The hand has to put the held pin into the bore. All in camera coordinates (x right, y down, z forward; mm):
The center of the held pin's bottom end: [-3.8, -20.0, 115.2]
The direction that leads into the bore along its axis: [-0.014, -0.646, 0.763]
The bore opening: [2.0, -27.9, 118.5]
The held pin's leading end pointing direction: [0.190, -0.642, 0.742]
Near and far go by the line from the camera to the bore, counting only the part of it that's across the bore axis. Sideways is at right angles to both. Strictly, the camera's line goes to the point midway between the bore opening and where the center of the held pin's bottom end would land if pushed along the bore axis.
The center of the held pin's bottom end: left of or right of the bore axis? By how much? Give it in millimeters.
left, 6.0 mm

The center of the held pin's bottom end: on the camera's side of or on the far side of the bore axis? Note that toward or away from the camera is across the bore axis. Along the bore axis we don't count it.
far side

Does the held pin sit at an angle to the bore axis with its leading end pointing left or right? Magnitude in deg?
right, 12°
